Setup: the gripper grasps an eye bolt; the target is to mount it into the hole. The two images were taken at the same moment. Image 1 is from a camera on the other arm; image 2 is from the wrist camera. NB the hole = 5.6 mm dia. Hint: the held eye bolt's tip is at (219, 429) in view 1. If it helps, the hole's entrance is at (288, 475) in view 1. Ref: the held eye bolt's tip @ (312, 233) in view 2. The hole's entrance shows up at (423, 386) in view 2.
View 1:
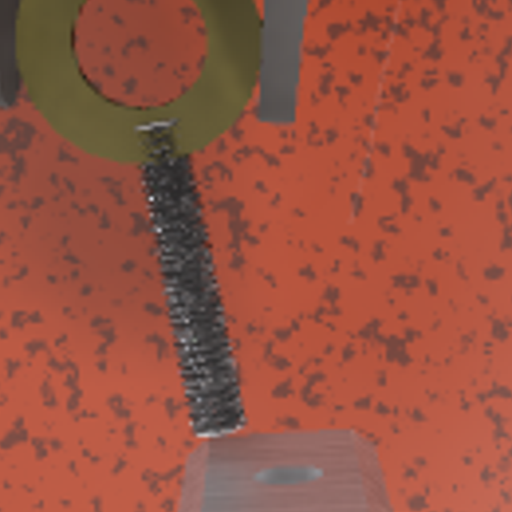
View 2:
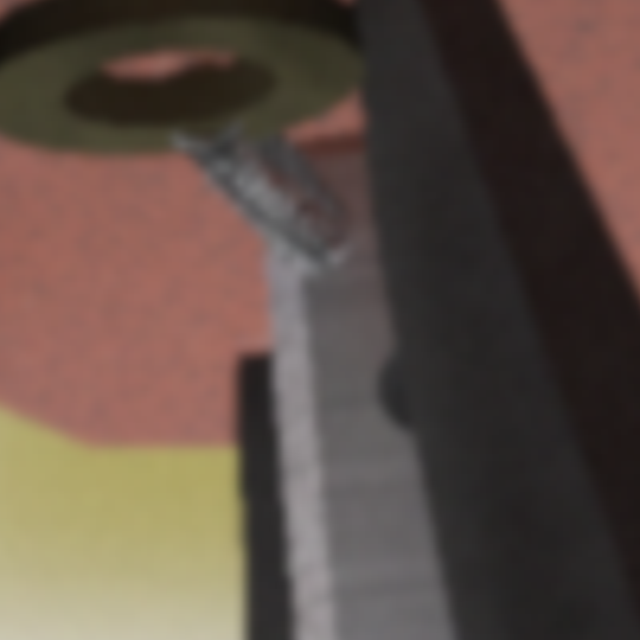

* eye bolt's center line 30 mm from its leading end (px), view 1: (148, 78)
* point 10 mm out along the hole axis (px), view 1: (282, 351)
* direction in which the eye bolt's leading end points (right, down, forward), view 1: [0.18, 0.97, 0.17]
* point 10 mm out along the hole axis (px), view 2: (414, 342)
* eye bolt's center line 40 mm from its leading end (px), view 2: (130, 19)
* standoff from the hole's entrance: 0.002 m
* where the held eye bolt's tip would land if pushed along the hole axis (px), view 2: (315, 242)
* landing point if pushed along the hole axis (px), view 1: (221, 450)
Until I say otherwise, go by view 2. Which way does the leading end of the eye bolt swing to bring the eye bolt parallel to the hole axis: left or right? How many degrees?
left, 8°
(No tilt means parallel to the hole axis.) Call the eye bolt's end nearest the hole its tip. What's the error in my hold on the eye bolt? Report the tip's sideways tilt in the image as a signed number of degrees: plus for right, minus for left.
8°
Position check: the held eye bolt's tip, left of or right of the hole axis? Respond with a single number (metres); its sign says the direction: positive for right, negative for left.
-0.004
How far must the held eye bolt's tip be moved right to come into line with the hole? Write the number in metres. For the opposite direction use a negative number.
+0.004
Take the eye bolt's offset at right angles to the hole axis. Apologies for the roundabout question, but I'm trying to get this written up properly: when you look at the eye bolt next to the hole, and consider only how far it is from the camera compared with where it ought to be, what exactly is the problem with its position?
It's too far from the camera
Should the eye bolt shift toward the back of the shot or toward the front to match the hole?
Toward the front
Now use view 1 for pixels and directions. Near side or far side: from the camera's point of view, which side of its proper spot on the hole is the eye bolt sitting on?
Far side
